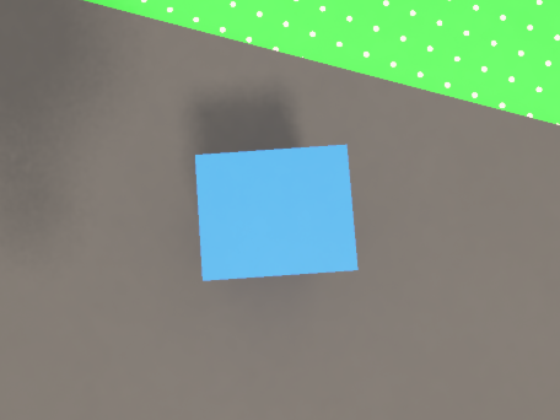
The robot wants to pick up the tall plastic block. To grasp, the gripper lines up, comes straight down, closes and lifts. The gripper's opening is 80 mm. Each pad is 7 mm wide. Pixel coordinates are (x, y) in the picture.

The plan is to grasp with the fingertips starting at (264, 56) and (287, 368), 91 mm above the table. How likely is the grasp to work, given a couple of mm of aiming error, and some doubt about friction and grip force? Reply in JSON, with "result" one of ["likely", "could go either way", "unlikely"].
{"result": "could go either way"}
